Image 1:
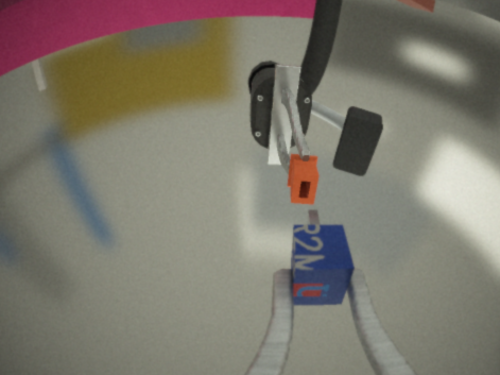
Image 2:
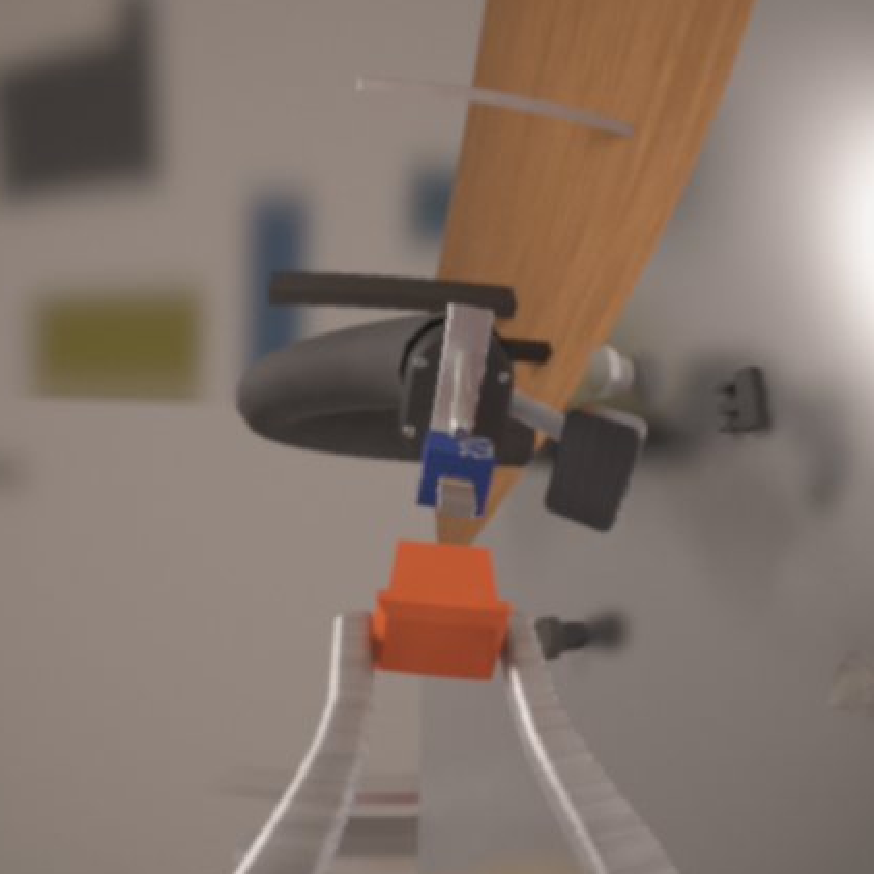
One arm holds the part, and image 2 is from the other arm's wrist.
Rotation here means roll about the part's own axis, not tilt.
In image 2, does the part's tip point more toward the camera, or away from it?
toward
